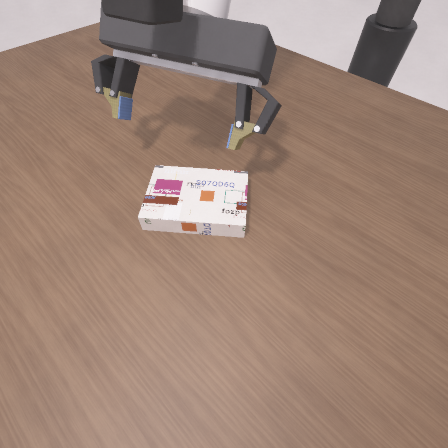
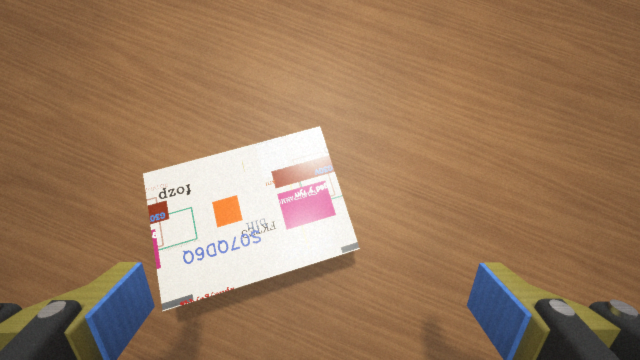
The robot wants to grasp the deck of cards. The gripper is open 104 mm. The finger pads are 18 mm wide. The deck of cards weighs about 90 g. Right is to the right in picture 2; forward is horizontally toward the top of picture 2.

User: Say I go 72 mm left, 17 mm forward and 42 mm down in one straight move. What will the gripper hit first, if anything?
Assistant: The deck of cards
